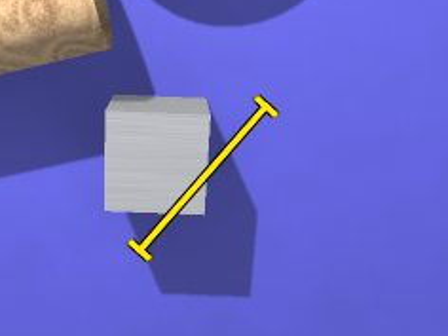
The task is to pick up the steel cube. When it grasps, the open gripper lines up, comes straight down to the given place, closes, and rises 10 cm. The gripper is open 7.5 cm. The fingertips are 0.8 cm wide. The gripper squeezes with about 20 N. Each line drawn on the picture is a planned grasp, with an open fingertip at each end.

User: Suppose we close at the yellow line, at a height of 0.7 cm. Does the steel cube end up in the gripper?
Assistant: No
